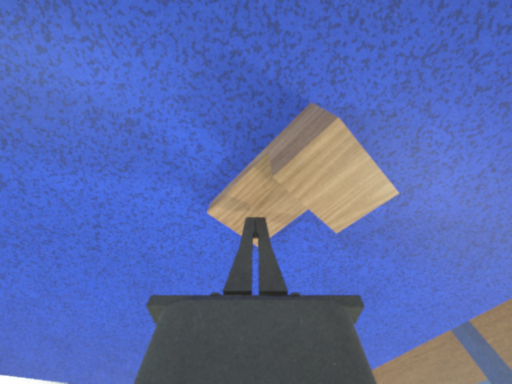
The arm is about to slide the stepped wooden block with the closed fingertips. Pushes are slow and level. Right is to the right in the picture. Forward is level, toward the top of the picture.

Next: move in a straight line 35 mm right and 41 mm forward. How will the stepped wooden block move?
It slides along with almost no turn.

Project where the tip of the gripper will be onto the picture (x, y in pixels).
(308, 170)

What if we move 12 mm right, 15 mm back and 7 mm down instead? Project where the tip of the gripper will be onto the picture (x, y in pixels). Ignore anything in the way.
(269, 228)

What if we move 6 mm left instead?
(248, 219)
